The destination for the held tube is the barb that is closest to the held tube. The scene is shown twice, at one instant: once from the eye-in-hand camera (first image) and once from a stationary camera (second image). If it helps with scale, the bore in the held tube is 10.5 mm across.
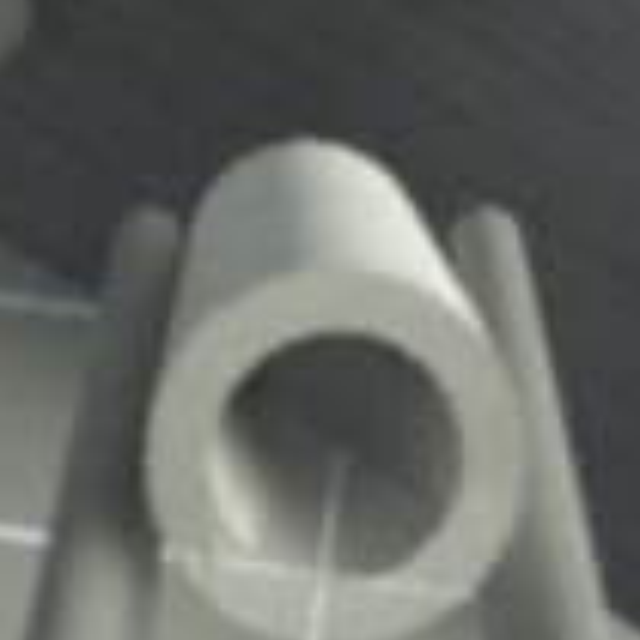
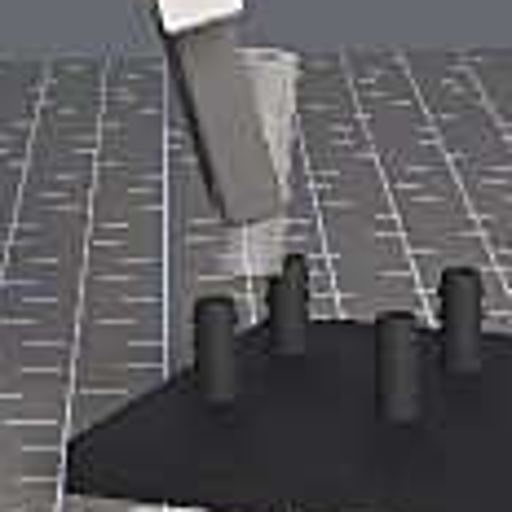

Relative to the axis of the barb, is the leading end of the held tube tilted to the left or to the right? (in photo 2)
left
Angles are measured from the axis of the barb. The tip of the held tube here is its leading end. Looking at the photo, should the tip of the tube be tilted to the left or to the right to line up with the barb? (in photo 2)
To the right.
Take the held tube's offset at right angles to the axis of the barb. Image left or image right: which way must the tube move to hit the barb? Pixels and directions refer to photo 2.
Image left
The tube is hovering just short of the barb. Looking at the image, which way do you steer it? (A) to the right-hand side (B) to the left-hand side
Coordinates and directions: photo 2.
B
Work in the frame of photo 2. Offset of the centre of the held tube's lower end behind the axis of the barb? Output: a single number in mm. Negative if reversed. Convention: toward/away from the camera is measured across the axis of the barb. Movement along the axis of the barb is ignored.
+6.7
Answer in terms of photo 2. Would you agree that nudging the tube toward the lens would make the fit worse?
No
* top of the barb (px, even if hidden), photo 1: [385, 340]
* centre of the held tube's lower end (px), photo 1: [304, 257]
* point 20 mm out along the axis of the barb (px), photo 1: [398, 445]
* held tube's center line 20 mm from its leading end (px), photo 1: [315, 322]
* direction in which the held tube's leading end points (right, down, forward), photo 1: [-0.04, 0.03, 1.00]
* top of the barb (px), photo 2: [214, 299]
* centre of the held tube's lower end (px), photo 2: [245, 267]
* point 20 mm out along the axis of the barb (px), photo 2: [212, 206]
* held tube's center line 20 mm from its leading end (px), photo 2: [251, 175]
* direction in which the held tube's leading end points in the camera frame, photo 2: [-0.05, 0.97, 0.25]
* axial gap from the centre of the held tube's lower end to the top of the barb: 5.1 mm
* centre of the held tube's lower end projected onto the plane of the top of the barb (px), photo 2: [245, 291]
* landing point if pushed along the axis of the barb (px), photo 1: [305, 238]
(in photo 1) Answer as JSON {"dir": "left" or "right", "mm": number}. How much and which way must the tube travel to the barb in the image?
{"dir": "right", "mm": 5.2}
